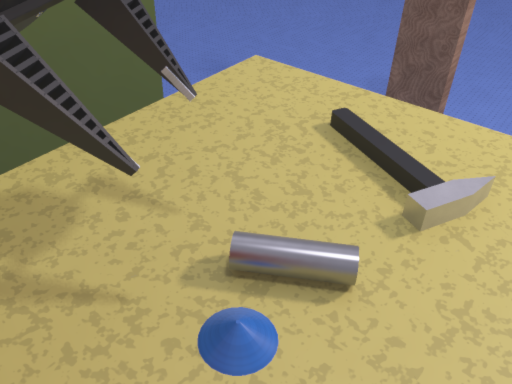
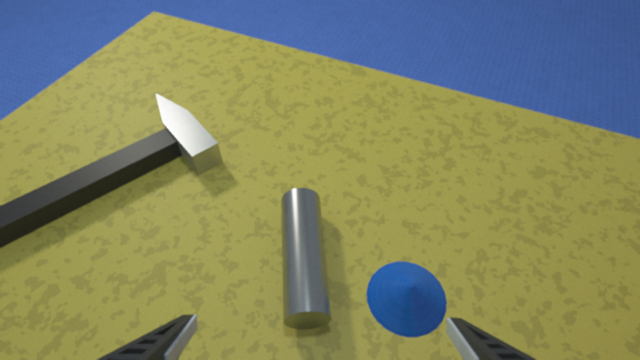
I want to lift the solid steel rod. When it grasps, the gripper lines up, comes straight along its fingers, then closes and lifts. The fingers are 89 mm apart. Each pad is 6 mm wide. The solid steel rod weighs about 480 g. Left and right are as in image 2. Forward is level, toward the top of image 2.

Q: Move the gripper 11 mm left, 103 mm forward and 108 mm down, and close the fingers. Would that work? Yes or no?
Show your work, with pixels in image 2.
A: Open fingertips: (243, 235) and (367, 236)
Their height above the table: 9 mm
Way in: clear.
The fingers overlap it by 32 mm from their tips.
Width at the pads: 29 mm
Once gripped, the pads press on it about 5° from head-on.
Weight: about 480 g
Center of mass: (303, 254)
The pads can hold that.
Answer: Yes

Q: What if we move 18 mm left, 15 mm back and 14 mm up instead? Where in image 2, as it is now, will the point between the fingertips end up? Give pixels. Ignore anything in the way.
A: (263, 356)

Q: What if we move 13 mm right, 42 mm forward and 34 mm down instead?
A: (348, 263)

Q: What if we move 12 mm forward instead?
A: (321, 292)

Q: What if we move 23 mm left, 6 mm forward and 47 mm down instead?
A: (270, 347)

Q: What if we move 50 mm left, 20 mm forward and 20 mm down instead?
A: (204, 292)

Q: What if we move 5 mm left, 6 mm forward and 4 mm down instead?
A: (308, 311)

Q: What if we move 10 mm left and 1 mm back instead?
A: (294, 325)

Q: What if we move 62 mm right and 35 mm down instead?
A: (467, 353)
